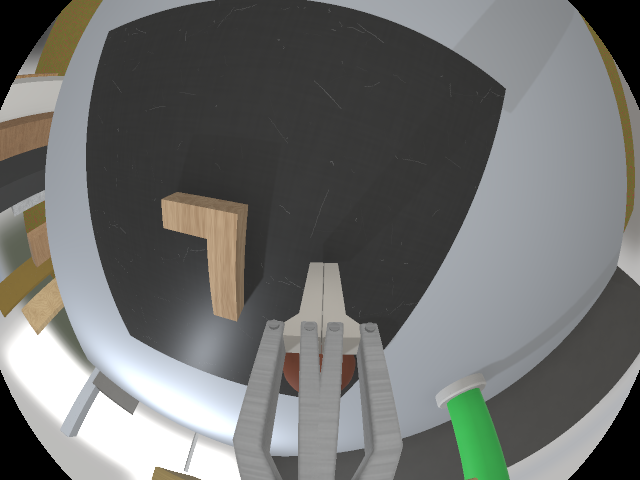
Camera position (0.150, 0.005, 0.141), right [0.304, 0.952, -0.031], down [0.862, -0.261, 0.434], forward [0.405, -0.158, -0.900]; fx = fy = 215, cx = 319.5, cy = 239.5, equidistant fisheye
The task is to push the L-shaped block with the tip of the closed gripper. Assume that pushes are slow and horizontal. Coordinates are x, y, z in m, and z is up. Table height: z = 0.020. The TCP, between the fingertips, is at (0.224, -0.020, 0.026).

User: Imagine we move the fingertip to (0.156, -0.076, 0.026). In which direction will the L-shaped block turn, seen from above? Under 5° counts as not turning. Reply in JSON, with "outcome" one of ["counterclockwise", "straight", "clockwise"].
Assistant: {"outcome": "counterclockwise"}

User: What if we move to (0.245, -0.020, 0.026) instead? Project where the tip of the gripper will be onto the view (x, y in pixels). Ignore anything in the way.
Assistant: (332, 294)

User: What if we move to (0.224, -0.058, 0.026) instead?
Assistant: (270, 283)

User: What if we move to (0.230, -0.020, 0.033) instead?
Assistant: (326, 285)
